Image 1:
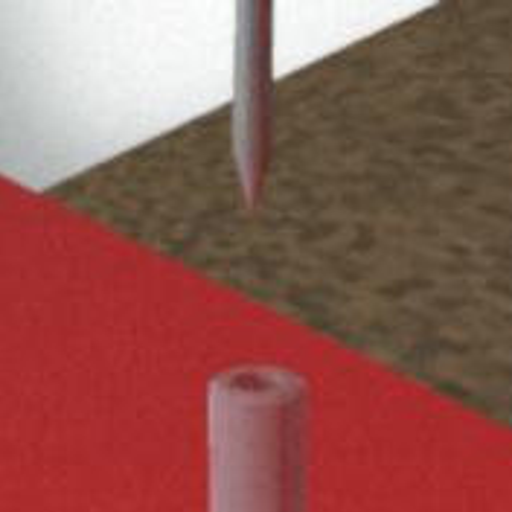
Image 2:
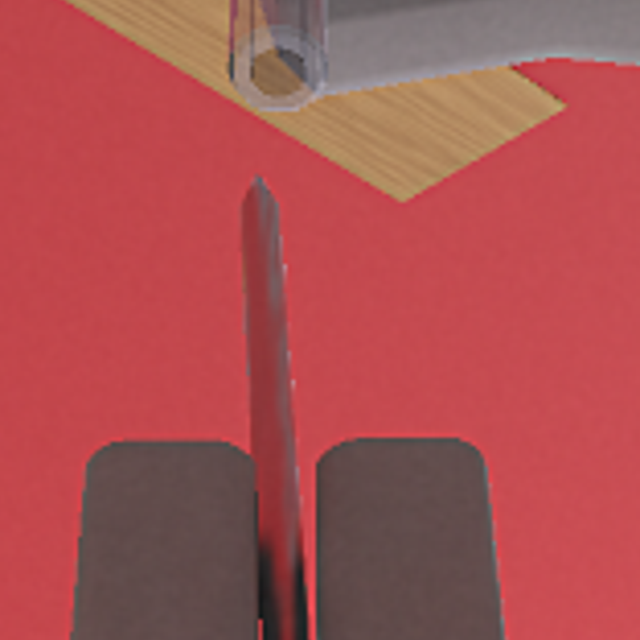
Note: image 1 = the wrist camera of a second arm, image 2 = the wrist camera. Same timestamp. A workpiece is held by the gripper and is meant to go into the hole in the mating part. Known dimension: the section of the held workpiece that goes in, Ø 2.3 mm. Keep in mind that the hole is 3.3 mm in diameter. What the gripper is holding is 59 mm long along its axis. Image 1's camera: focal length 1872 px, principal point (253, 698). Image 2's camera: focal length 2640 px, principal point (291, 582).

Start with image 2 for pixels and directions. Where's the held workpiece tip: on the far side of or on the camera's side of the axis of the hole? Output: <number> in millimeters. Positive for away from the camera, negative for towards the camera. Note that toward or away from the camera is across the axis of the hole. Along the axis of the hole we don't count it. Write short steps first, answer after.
Image 2: tip at (257, 176), hole at (278, 72)
Image 1: tip at (252, 209), hole at (257, 380)
Let g be the gap along the axis, d the offset away from image 2's camera, and s the offset to the right in image 2
s ≈ -1.2 mm
In image 2 it looks 5.7 mm out along the axis: 0.53 g + 0.85 d + 0.01 s = 5.7
In image 1 it looks 9.9 mm out along the axis: 0.94 g + 0.03 d - 0.35 s = 9.9
Solving: g = 10.1 mm, d = 0.4 mm
Answer: 0.4

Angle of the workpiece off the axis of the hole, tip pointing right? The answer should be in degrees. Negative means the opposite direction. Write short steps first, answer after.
Tip at (257, 176)
30 mm back along its center line: (278, 528)
If it were straight, that would be at (256, 536)
The difference has a component of 22.7 px right
At about 21.02 px/mm, that's 22.7 / 21.02 = 1.1 mm
Its back end leans asin(1.1 / 30) = 2° that way, so its tip points left
Answer: -2

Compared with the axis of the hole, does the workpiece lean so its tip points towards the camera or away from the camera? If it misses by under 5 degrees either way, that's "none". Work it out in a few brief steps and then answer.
If it were straight, the workpiece would be seen about 34° from end-on
It's seen about 33° from end-on
Its back end leans 34 - 33 = 1° towards the camera, so its tip points away from the camera
Answer: none

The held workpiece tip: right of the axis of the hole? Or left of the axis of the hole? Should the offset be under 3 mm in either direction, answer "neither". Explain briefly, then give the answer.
Tip at (257, 176), hole at (278, 72)
Gap along the axis ≈ 10.1 mm
Pushed straight in, it lands at (257, 78)
Its miss has a component of 20.3 px left
Scale that way ≈ 17.03 px/mm
Offset = 20.3 / 17.03 = 1.2 mm
Answer: neither
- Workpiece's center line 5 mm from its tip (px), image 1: (253, 123)
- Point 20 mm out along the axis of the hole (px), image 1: (256, 36)
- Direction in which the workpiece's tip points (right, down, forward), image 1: [-0.01, 0.85, 0.53]
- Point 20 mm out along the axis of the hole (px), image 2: (279, 277)
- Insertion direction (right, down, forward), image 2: [-0.01, -0.68, 0.73]
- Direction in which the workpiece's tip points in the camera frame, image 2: [-0.04, -0.67, 0.74]
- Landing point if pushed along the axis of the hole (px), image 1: (253, 373)

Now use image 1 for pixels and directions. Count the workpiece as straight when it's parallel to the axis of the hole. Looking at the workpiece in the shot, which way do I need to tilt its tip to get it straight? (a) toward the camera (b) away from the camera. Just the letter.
a
